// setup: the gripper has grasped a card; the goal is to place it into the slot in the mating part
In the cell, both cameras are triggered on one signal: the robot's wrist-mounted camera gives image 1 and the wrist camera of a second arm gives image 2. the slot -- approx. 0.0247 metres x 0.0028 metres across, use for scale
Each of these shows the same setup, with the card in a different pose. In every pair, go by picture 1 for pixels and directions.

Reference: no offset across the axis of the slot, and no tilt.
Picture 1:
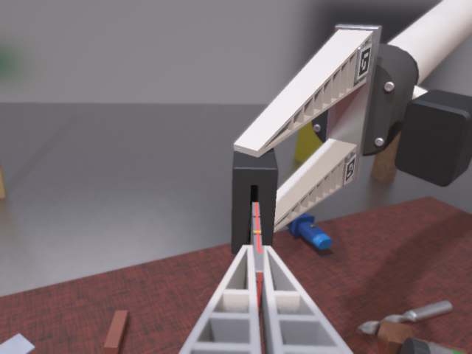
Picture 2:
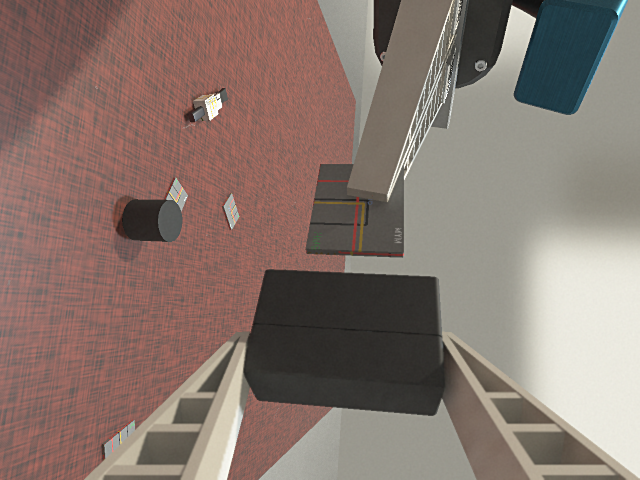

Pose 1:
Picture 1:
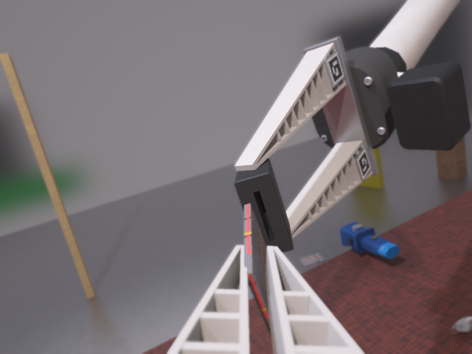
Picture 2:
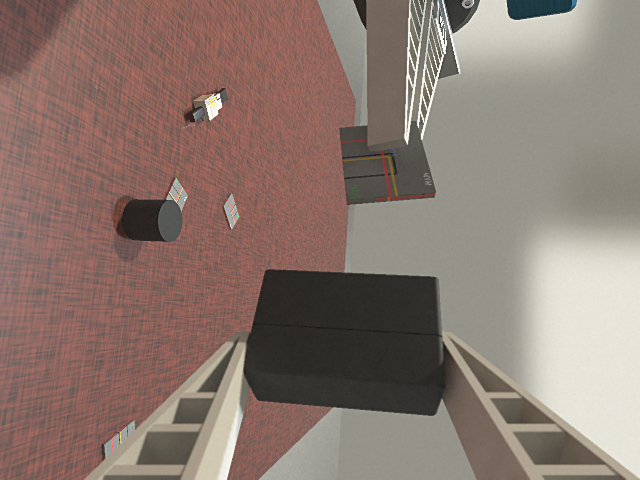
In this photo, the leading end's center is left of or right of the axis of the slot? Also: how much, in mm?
Left, 2.5 mm

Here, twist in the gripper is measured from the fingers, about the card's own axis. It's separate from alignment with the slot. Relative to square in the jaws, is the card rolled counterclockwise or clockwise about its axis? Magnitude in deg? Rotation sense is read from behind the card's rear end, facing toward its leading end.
Counterclockwise, 20 degrees
